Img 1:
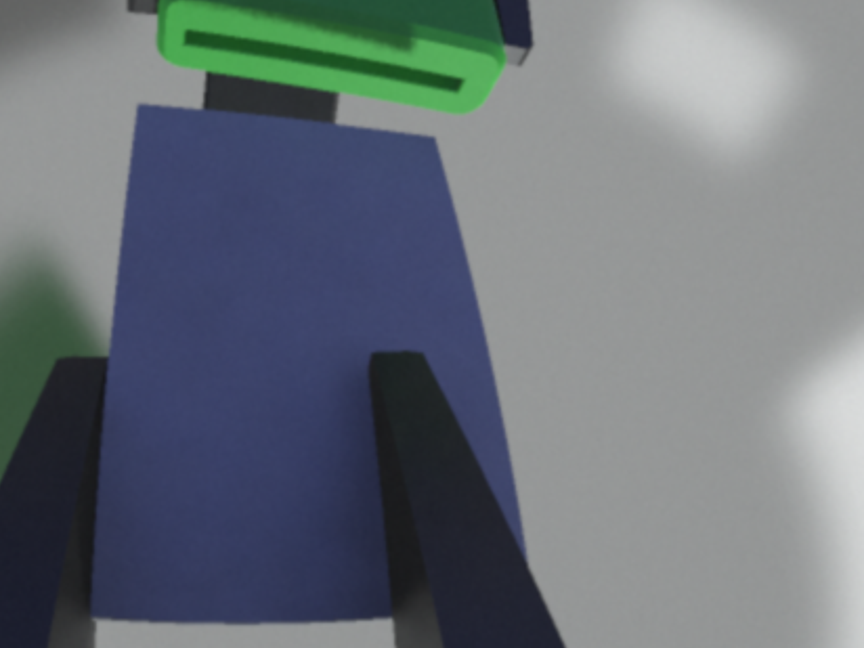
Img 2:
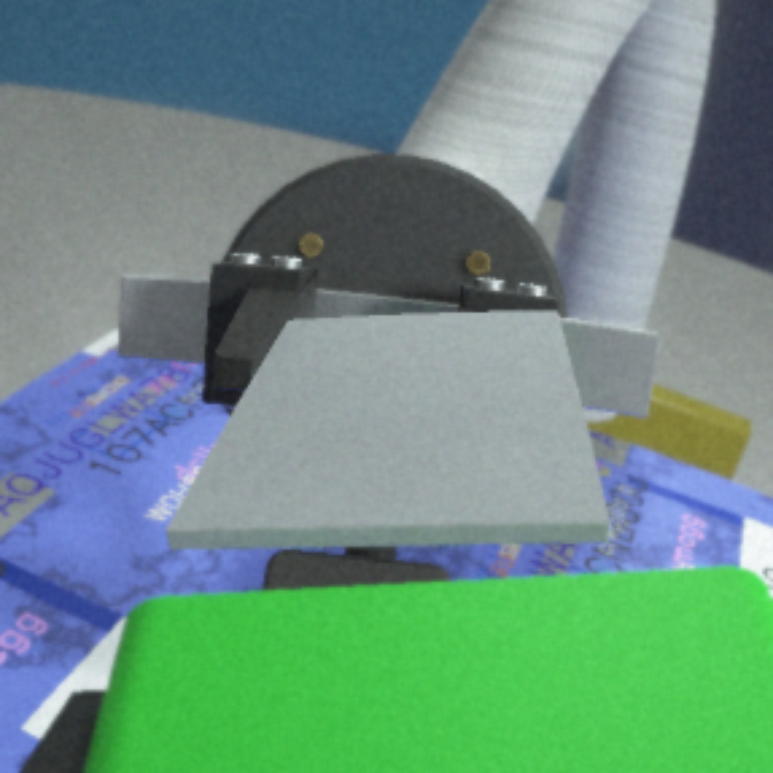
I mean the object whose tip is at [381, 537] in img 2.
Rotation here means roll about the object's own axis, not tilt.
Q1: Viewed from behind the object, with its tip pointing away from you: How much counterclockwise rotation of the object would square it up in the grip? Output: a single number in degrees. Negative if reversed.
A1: 9
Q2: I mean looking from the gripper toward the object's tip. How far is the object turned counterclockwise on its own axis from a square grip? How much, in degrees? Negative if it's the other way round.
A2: -9
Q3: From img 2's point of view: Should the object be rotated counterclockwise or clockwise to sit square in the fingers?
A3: Clockwise
